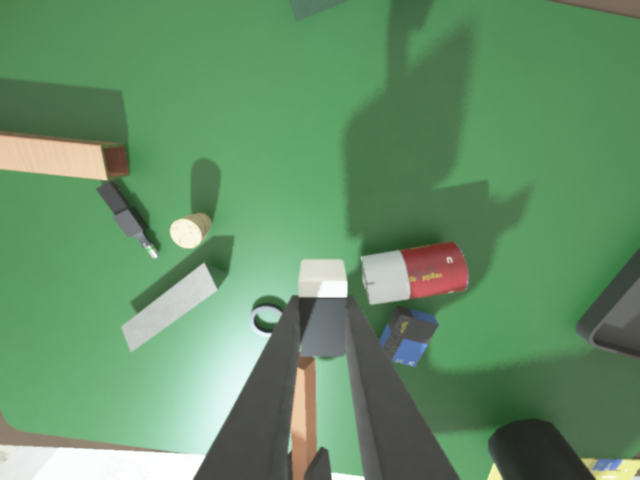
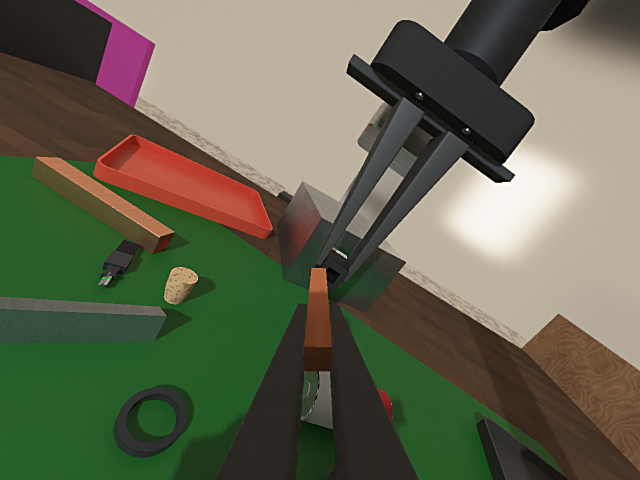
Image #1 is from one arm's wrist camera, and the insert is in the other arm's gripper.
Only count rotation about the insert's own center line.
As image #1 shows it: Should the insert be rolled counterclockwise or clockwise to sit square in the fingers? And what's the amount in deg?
0 degrees
